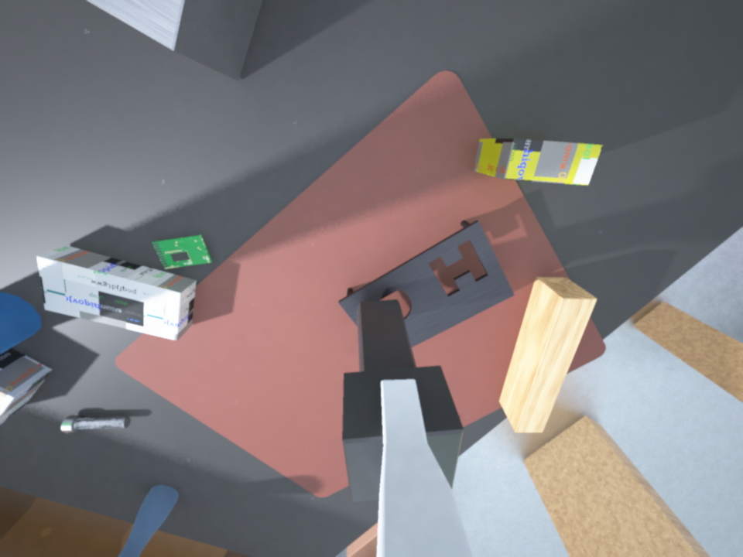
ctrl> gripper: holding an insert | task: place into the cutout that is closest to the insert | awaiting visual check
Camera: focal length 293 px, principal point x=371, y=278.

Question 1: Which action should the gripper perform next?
Swing the insert's rear end 2° left and 4° closer to the camera, pivoting on its tip. Twist it 30° counterclockwise, as seen from its rear end. Move the insert 8.5 mm right and 3.1 mm farther from the camera. Then slide it straight in.
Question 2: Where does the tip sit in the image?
x=378, y=311
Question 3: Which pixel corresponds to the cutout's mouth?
x=390, y=307
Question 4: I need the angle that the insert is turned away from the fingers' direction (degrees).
5
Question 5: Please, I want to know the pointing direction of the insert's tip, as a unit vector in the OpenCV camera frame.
[-0.07, -0.49, 0.87]
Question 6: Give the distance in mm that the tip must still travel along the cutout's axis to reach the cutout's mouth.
8.4 mm
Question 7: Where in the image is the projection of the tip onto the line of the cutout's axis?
x=391, y=313
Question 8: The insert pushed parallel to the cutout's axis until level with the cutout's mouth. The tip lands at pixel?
x=378, y=305
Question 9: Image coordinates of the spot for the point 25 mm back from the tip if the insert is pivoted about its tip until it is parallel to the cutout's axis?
x=380, y=331
